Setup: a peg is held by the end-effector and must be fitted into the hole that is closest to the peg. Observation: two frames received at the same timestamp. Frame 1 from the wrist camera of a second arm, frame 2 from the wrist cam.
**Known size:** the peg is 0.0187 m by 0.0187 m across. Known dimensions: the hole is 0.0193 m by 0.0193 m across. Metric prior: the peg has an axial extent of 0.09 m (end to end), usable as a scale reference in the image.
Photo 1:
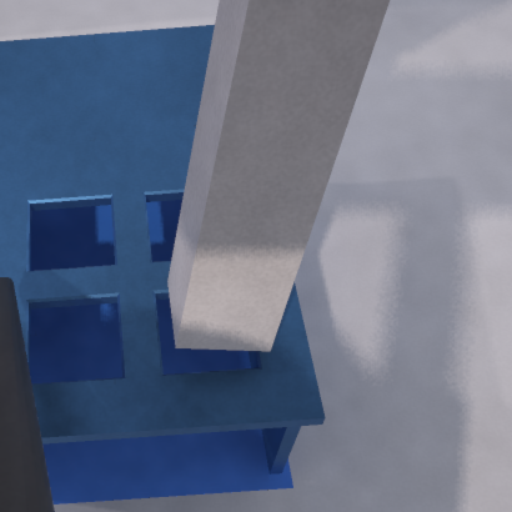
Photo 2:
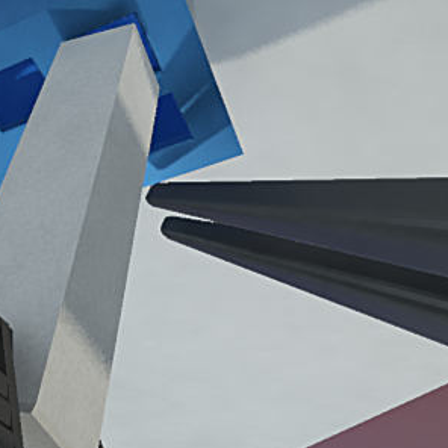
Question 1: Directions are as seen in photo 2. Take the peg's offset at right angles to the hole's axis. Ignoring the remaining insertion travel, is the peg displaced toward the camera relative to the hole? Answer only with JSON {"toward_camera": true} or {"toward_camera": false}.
{"toward_camera": true}
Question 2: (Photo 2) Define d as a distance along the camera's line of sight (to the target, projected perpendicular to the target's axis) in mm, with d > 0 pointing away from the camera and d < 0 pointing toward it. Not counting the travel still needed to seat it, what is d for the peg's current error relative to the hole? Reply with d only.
-2.0
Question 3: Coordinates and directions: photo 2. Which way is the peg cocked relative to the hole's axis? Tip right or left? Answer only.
right
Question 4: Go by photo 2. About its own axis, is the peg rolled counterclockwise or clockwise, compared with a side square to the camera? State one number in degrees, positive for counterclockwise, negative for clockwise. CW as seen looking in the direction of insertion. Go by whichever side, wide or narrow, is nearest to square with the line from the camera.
34
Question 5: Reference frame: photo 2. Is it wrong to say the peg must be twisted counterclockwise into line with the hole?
No
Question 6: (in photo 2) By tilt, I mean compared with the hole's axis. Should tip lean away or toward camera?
toward
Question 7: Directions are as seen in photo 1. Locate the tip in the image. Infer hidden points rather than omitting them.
(216, 317)
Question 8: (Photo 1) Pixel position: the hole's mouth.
(205, 328)
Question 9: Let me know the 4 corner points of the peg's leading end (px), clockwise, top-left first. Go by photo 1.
(171, 286), (250, 290), (264, 350), (178, 347)
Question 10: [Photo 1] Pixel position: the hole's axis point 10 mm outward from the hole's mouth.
(207, 303)
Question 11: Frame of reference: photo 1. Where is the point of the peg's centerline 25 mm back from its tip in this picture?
(240, 222)
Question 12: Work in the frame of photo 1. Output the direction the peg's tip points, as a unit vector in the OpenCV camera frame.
[-0.08, 0.74, 0.67]
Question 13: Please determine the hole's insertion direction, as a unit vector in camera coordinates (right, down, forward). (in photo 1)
[0.05, 0.56, 0.83]
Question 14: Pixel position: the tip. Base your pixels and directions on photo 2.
(111, 63)
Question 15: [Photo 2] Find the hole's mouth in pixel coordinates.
(111, 59)
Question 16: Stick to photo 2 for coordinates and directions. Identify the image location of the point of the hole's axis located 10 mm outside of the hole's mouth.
(116, 83)
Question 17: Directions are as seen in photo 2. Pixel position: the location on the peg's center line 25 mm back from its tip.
(92, 128)
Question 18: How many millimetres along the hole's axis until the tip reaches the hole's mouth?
4.2 mm
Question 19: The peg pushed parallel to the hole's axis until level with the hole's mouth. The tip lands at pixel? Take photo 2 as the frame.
(109, 53)
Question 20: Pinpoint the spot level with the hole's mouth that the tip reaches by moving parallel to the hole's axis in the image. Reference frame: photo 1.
(214, 327)
